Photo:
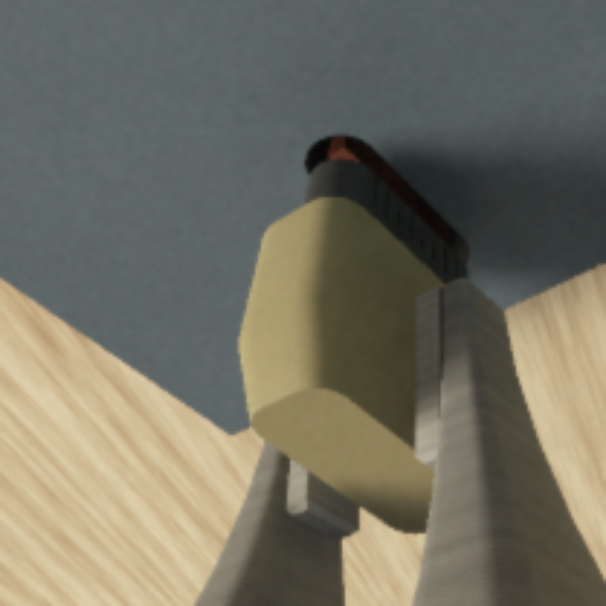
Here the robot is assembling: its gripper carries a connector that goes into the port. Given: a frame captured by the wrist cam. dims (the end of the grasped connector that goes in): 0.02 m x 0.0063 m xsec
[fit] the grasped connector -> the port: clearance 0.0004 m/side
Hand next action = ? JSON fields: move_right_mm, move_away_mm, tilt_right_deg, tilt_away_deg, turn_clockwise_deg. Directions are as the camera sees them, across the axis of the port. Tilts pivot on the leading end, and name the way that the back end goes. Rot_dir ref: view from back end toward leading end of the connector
{"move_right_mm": -0.3, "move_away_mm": -0.3, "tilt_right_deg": 0, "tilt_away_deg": 0, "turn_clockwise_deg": 0}
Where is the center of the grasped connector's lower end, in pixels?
(391, 228)
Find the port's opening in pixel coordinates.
(390, 210)
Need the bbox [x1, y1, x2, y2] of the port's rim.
[304, 135, 470, 276]
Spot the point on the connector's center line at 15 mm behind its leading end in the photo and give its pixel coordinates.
(379, 356)
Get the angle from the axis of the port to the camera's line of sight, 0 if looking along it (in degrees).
43
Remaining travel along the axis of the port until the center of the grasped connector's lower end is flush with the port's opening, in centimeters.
0.22 cm
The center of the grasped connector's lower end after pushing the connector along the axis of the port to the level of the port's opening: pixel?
(393, 212)
